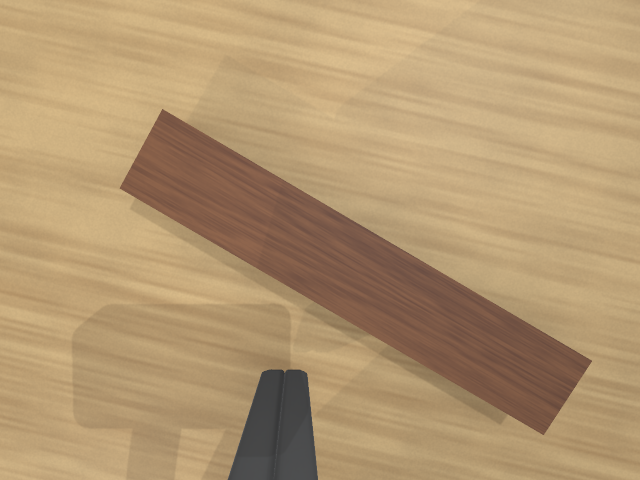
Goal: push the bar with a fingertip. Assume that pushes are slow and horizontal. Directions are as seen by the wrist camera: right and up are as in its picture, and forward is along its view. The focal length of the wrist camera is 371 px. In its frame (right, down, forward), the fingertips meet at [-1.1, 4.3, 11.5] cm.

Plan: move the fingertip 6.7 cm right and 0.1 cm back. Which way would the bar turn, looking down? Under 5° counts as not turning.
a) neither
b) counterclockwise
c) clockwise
b

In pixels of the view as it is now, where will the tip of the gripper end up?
[503, 380]

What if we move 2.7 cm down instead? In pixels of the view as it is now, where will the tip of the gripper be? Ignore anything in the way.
[285, 464]

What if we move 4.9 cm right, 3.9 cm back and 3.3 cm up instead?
[509, 290]

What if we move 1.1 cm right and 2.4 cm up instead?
[320, 300]

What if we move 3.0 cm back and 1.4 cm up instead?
[273, 367]
